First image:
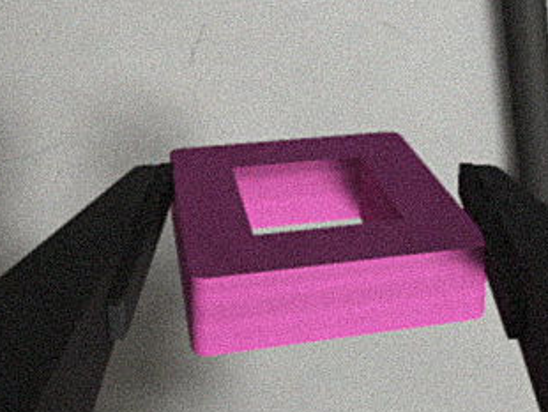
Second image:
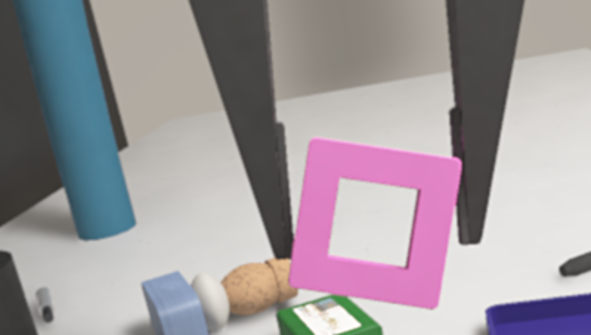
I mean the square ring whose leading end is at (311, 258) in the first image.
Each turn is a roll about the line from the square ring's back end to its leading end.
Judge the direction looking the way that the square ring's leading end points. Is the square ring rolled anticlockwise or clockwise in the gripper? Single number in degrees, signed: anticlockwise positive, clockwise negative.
13
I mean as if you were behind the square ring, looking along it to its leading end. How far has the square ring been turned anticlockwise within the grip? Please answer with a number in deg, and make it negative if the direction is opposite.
13
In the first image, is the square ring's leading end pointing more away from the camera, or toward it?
away
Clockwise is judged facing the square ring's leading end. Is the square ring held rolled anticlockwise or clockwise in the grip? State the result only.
clockwise
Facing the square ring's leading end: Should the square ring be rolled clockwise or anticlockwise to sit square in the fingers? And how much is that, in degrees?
anticlockwise, 13 deg
